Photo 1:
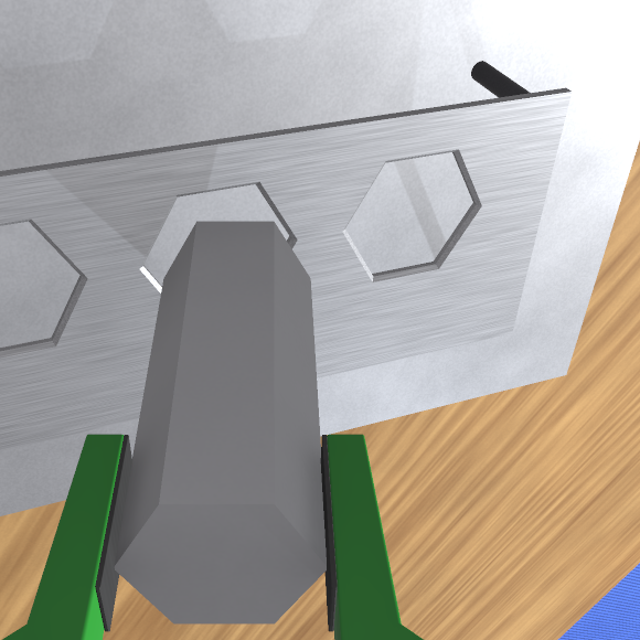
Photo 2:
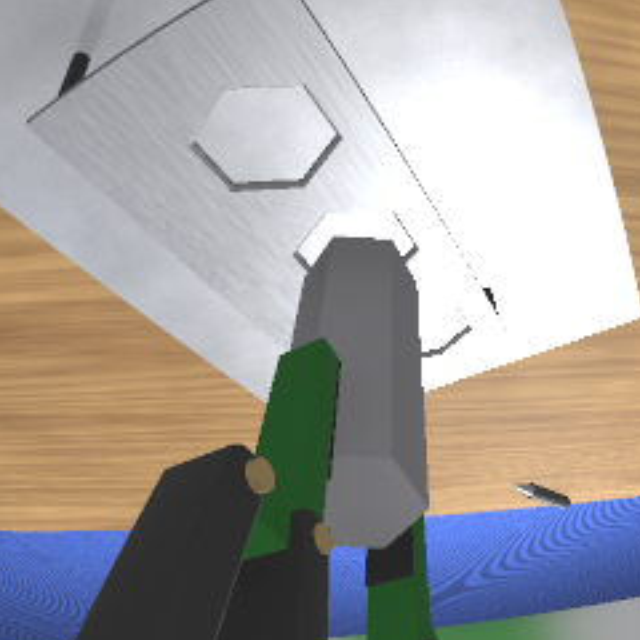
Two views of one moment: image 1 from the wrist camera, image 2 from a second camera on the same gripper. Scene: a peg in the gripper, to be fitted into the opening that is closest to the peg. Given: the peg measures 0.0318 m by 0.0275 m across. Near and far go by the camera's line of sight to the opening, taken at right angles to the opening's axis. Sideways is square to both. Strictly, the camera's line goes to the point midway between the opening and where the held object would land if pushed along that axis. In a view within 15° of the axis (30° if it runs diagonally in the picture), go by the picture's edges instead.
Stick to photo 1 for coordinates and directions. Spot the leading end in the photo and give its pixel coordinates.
(237, 278)
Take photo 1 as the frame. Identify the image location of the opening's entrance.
(220, 254)
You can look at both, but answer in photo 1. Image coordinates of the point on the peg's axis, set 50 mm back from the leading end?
(228, 434)
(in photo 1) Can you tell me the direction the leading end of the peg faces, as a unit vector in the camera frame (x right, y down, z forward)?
[0.00, -0.66, 0.75]
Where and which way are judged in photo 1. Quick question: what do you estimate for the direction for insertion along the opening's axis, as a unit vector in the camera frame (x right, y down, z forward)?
[-0.35, -0.64, 0.69]
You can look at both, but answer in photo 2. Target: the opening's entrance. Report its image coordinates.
(356, 252)
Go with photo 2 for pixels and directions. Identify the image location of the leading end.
(360, 280)
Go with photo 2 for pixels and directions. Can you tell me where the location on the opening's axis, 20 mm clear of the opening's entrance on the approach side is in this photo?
(364, 307)
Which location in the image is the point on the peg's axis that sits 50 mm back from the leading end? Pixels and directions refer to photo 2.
(352, 401)
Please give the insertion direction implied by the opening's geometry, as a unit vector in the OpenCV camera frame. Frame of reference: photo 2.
[-0.13, -0.86, 0.49]
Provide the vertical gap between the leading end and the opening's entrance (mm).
10.3 mm
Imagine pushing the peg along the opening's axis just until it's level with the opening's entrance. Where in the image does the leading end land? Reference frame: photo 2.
(356, 253)
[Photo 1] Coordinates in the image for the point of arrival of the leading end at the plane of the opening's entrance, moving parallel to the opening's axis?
(222, 254)
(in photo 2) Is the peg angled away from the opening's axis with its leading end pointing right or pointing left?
Right
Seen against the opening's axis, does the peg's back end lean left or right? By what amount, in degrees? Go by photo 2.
Left, 6°
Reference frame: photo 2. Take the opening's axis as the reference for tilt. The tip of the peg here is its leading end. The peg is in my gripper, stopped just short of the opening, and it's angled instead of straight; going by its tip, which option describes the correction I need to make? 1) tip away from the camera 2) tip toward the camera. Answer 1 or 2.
2
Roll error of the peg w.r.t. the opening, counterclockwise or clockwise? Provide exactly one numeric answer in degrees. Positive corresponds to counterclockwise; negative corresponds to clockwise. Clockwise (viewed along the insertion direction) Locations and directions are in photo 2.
1
